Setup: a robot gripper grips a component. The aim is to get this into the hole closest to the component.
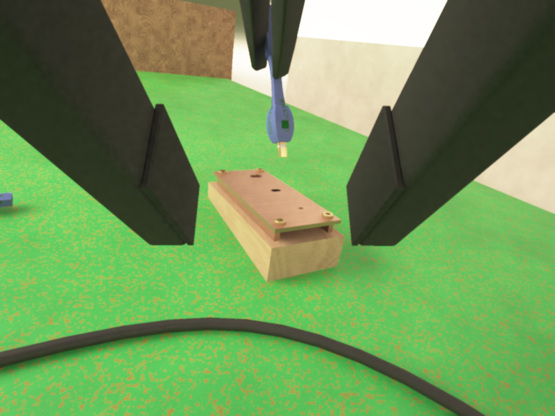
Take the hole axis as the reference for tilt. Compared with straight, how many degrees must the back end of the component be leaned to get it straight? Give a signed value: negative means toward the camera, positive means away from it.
-18.6°

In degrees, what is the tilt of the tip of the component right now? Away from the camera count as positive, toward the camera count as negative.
-18.6°

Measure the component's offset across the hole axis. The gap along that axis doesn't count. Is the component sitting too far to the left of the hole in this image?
No

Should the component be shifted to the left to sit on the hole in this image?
Yes

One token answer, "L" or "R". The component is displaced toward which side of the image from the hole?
R

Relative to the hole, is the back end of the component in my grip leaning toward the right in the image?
No

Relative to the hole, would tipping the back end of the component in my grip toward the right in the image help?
Yes
